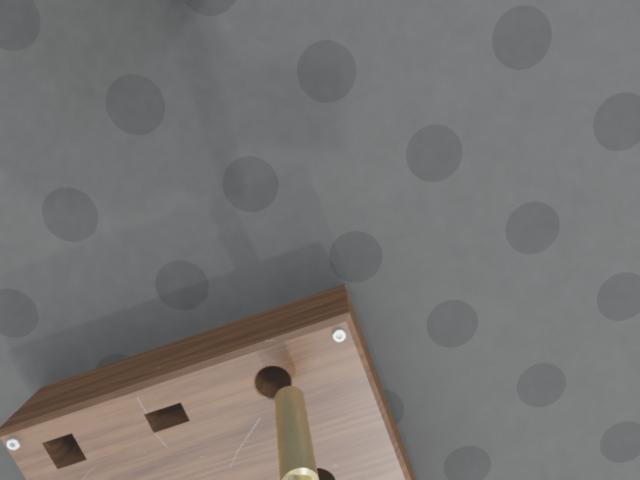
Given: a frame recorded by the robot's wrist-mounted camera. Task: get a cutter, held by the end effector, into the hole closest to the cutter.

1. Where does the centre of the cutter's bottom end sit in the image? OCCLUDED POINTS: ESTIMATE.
[289, 397]
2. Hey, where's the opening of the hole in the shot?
[273, 382]
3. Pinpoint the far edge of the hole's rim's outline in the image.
[270, 398]
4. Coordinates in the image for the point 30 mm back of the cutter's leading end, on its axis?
[297, 464]
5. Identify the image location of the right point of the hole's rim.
[291, 385]
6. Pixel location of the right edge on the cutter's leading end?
[300, 397]
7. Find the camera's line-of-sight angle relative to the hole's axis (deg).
31.4°
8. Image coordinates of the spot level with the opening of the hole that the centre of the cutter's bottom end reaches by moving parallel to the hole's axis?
[290, 383]
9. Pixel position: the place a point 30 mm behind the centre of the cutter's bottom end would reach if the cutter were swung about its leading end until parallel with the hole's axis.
[282, 463]
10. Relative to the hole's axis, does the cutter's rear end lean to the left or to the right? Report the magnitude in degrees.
right, 7.7°
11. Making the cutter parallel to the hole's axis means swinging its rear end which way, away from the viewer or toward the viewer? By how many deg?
toward, 0.4°
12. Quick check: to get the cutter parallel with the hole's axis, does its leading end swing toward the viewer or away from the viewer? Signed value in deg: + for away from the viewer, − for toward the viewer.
0.4
